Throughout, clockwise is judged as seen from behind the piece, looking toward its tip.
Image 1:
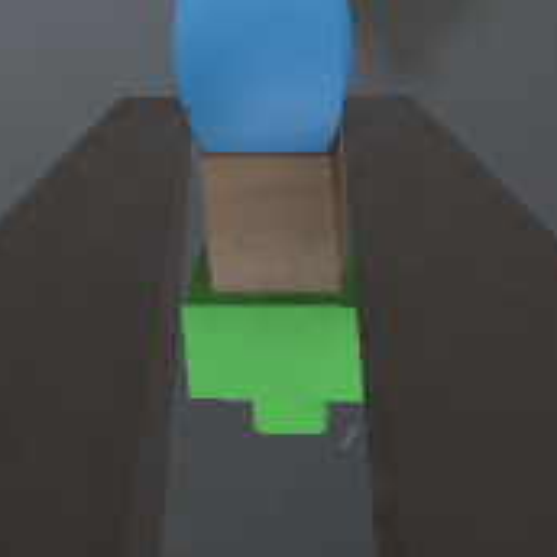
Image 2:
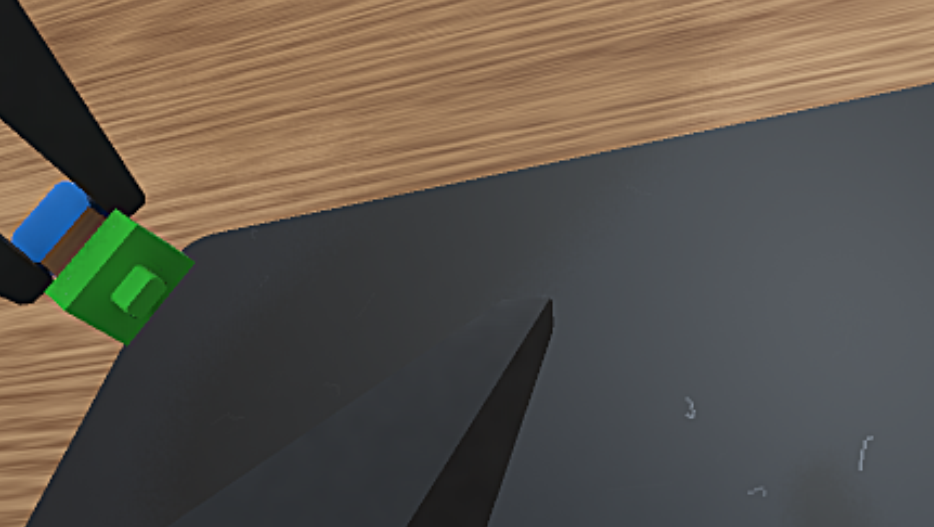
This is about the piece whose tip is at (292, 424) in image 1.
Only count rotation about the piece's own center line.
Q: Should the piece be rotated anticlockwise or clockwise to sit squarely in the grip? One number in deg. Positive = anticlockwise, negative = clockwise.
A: 8

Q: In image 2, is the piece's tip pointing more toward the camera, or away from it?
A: Toward
